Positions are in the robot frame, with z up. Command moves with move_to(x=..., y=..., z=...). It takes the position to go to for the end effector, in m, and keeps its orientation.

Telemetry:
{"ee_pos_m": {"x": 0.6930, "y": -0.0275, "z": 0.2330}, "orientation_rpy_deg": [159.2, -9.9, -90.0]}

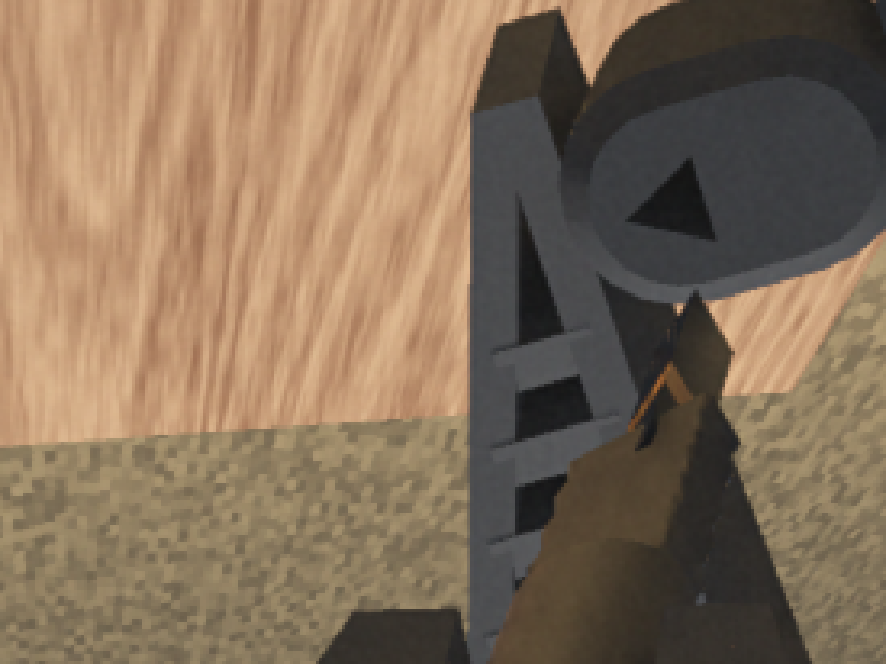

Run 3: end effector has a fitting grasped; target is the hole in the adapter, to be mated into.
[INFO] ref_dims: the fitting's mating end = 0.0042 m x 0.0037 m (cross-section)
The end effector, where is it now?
{"x": 0.6930, "y": -0.0275, "z": 0.2330}
